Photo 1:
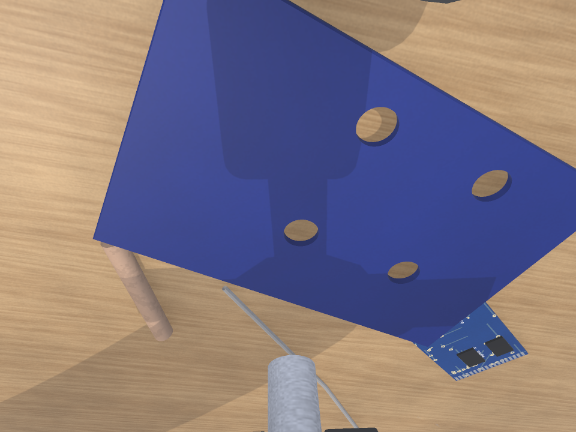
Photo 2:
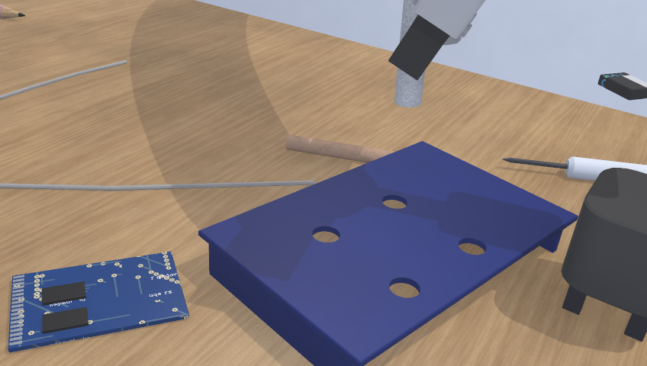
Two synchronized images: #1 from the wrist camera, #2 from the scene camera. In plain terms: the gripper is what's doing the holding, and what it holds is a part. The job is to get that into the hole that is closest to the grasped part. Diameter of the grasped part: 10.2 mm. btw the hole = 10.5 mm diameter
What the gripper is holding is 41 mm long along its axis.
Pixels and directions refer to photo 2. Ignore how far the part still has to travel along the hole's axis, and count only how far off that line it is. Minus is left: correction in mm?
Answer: 0.9 mm
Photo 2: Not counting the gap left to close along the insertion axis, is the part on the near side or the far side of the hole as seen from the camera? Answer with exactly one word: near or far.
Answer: far
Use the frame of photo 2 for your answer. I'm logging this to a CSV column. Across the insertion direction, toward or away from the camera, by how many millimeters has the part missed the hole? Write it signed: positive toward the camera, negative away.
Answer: -4.4
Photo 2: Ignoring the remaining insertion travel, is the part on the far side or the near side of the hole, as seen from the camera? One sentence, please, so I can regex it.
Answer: It is on the far side.
